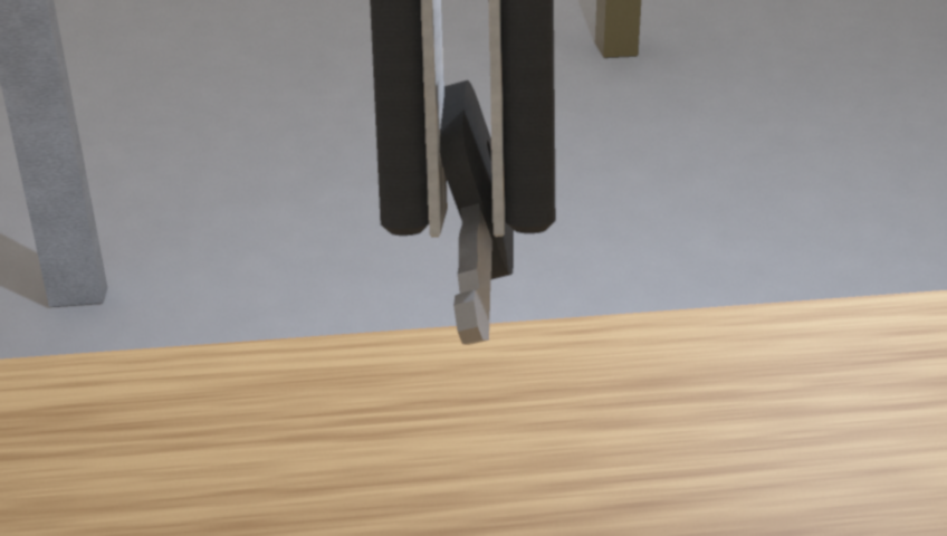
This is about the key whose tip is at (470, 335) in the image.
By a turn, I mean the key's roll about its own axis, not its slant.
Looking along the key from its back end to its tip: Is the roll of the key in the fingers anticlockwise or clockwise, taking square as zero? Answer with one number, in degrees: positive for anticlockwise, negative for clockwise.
-15
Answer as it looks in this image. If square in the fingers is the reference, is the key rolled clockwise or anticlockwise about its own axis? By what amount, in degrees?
Anticlockwise, 15°
